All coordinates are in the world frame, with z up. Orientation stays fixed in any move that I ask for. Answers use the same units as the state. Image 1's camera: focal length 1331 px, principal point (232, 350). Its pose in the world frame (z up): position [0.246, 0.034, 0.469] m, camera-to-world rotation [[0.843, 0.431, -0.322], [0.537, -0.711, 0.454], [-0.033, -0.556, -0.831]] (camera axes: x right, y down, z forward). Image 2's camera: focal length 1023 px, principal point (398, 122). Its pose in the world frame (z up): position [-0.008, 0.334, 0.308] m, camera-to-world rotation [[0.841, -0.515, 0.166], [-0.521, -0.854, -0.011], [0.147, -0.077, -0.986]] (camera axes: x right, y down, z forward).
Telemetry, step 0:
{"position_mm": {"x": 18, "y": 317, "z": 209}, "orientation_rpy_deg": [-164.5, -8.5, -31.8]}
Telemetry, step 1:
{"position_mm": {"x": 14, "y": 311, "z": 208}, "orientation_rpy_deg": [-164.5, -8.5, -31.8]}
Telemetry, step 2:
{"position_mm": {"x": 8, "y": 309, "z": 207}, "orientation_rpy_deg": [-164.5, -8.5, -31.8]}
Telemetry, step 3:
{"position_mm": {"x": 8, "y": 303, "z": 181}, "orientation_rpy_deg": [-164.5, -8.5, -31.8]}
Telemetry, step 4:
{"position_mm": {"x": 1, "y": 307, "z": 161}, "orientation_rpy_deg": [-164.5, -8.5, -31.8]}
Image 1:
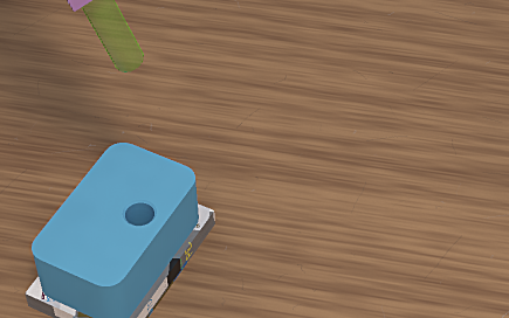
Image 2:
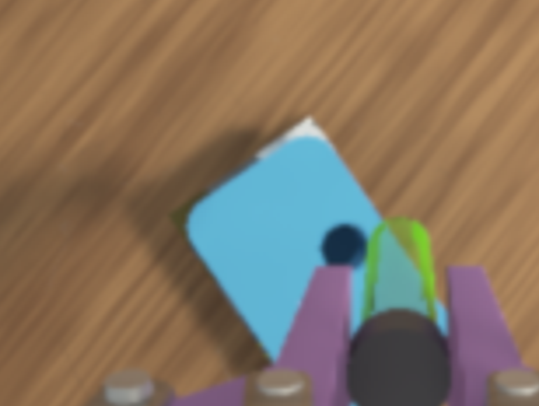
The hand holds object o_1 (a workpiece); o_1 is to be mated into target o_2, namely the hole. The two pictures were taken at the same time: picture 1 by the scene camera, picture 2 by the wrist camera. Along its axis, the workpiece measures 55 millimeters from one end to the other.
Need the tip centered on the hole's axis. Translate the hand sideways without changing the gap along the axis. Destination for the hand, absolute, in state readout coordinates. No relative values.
{"x": -3, "y": 304, "z": 161}

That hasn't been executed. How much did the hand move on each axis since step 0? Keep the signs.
{"x": -17, "y": -10, "z": -48}

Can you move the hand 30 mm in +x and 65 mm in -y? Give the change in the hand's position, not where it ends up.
{"x": 30, "y": -65, "z": 0}
